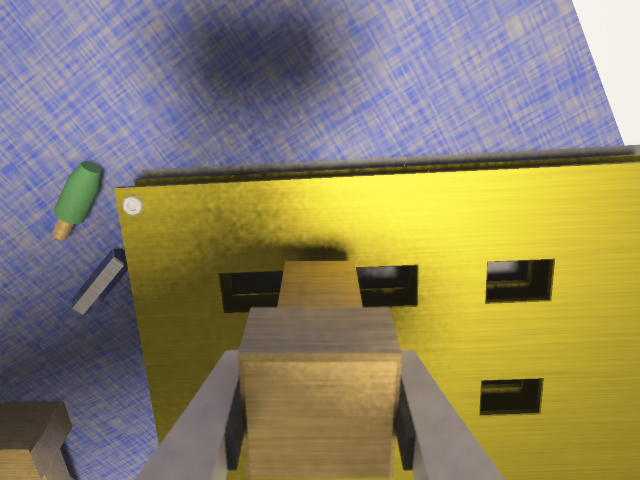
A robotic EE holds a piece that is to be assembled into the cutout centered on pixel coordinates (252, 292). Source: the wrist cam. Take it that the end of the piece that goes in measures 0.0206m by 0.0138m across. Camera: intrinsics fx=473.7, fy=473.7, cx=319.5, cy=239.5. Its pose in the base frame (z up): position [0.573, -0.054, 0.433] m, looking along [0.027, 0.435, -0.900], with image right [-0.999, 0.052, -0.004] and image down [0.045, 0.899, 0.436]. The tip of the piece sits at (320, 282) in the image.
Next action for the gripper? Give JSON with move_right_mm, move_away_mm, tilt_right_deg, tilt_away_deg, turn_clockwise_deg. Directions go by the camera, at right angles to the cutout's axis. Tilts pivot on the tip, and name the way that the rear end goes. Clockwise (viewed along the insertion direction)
{"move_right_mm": -20.0, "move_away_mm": 12.8, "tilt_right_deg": -2, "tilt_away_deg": -4, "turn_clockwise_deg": -3}

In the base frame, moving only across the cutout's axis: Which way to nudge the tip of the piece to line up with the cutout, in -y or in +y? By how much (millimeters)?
+y, 6.8 mm

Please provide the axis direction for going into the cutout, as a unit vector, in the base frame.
[0.00, 0.16, -0.99]

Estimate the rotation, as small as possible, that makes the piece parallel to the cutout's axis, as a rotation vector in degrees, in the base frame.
[4, 1, 0]

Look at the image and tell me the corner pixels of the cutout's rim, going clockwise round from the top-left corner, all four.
(218, 274), (282, 271), (285, 311), (223, 313)

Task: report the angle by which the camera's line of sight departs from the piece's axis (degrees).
26°

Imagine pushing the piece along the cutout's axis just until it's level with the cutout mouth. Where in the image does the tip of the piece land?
(320, 270)

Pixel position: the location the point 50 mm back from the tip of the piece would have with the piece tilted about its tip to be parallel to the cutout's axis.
(316, 373)

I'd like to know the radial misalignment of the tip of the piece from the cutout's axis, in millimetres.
23.7 mm
